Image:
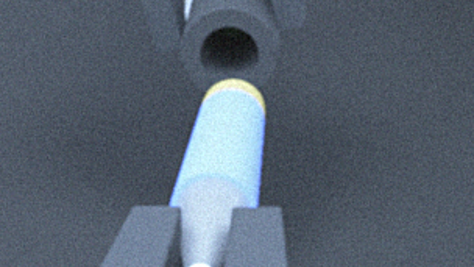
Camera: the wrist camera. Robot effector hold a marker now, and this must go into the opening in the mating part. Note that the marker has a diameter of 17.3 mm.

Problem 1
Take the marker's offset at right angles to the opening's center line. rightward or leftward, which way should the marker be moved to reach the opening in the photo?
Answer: leftward
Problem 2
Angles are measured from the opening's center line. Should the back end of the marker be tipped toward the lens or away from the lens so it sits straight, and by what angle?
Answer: Away from the lens, 11°
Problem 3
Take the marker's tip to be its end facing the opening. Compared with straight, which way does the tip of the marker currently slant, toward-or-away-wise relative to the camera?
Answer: Away from the camera
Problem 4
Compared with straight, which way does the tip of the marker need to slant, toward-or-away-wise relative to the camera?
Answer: Toward the camera
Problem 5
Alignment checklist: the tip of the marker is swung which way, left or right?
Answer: right
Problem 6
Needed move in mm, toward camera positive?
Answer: 3 mm
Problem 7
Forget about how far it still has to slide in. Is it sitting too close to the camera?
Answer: No
